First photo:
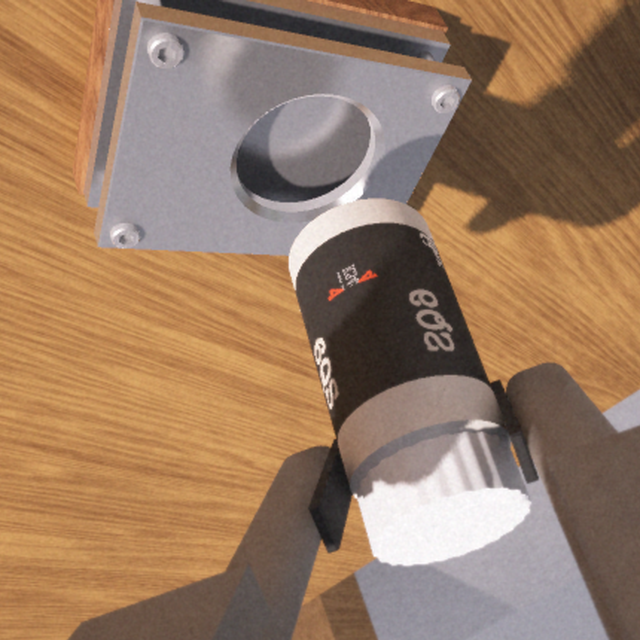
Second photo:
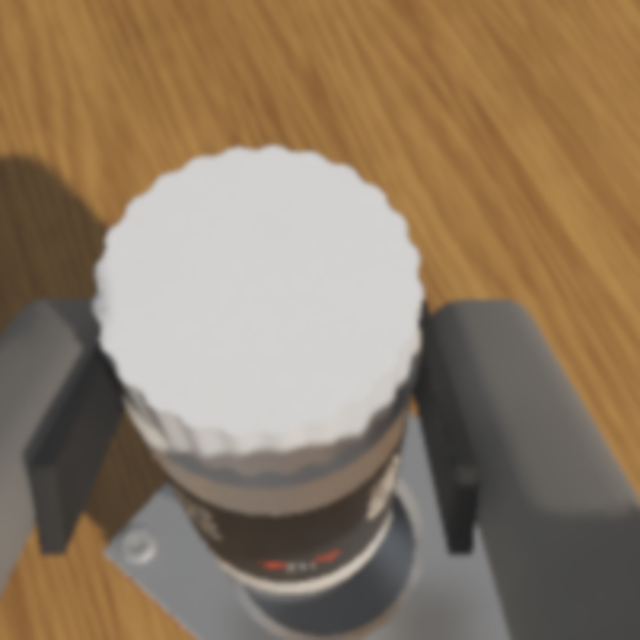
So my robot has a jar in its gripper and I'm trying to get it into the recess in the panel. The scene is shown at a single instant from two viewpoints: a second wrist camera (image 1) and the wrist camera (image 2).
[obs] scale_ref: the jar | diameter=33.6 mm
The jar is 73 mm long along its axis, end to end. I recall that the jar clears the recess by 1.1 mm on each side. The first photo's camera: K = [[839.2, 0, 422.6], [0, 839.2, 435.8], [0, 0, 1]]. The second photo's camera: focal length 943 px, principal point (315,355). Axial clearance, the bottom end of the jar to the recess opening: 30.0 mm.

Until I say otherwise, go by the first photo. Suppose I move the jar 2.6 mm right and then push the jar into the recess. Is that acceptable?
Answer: No. That move goes the wrong way. Swing the jar's tail end 4° right, pivoting on its leading end. Move the jar 2.6 mm left. Then push it straight in.
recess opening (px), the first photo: (309,163)
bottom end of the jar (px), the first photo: (358,247)
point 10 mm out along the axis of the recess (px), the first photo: (322,191)
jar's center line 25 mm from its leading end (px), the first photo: (386,331)
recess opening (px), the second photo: (323,541)
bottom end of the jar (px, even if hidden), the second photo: (292,493)
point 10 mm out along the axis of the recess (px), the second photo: (318,527)
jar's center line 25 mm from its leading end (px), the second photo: (284,444)
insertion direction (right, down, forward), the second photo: [0.10, 0.44, 0.89]
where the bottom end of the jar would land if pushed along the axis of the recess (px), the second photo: (310,541)
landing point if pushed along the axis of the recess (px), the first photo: (319,159)
